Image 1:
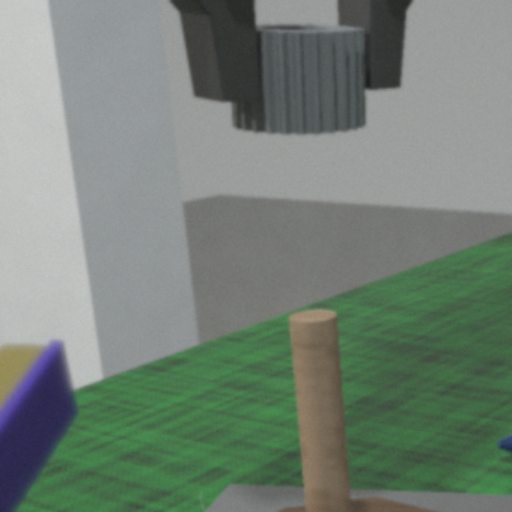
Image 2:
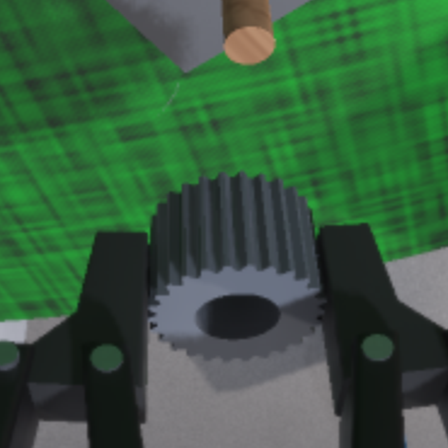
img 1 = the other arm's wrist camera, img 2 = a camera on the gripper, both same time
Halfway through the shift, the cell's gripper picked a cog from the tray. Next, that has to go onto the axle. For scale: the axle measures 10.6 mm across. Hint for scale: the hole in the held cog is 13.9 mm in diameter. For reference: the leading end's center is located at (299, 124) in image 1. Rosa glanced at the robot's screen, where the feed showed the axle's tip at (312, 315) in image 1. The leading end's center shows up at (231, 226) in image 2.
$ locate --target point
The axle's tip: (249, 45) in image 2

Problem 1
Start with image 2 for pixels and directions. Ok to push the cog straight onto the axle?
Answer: Not yet. Swing the cog's rear end 4 deg away from the camera, pivoting on its leading end. Move the cog 6.2 mm right and 6.8 mm toward the camera. Then push it straight on.
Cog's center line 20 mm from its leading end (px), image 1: (296, 30)
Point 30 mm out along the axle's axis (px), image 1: (302, 181)
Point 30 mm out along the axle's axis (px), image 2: (260, 153)
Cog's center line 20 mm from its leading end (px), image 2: (237, 315)
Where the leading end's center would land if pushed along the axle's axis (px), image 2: (222, 71)
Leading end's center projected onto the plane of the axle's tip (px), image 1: (314, 305)
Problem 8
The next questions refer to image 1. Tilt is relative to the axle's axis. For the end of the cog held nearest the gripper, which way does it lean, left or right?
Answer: right
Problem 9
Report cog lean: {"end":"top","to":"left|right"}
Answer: {"end":"top","to":"right"}
